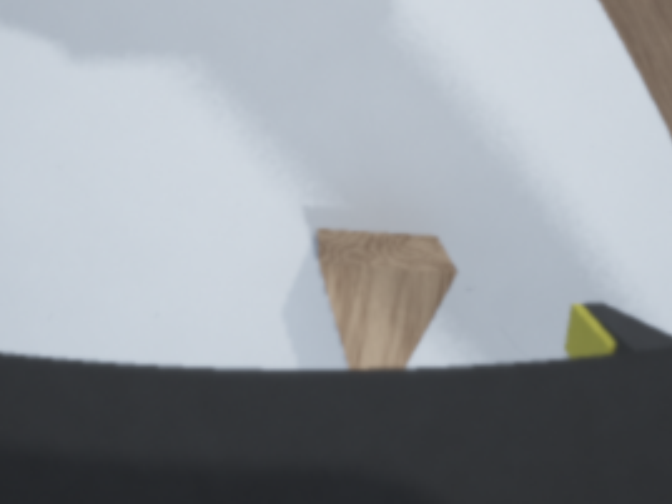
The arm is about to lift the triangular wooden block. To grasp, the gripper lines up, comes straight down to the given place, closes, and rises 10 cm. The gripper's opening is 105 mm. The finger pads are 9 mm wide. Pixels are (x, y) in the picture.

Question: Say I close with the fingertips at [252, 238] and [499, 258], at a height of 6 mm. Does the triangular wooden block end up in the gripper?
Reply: Yes
